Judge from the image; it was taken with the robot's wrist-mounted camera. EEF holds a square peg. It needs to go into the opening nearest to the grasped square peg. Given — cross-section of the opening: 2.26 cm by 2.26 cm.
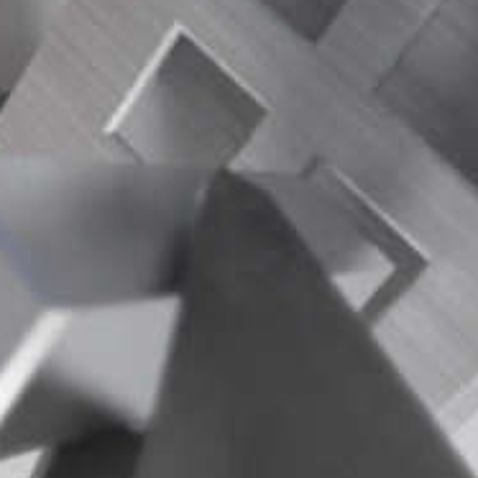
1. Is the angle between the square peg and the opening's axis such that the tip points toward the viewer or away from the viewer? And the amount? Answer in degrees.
0°

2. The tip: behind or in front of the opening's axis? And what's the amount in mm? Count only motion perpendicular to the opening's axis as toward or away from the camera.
in front, 1 mm

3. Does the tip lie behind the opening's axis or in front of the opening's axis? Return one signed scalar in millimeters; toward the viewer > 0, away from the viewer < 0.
+1
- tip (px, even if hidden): [307, 269]
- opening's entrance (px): [323, 263]
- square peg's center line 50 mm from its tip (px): [83, 295]
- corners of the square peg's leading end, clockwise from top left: [302, 185], [387, 266], [313, 354], [235, 271]
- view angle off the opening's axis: 27°
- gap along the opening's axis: 7 mm
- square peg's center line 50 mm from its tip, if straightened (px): [83, 296]
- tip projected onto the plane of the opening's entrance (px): [327, 266]
